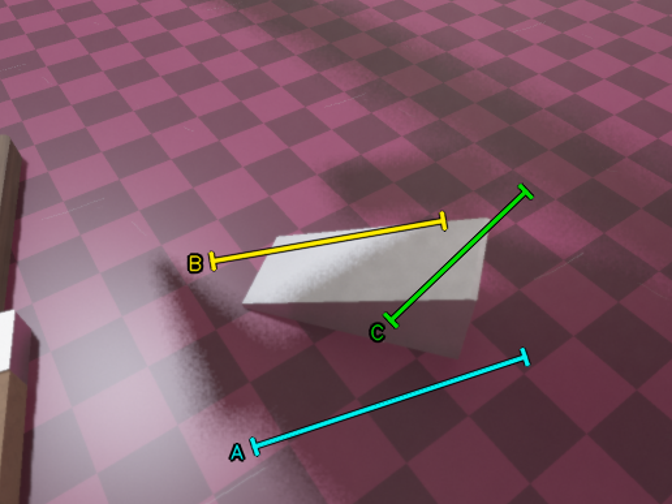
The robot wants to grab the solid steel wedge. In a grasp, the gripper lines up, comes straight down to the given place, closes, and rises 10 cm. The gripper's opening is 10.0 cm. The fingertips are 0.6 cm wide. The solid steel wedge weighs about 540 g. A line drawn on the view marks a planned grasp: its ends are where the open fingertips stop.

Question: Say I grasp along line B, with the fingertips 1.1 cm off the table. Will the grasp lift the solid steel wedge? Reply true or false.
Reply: false
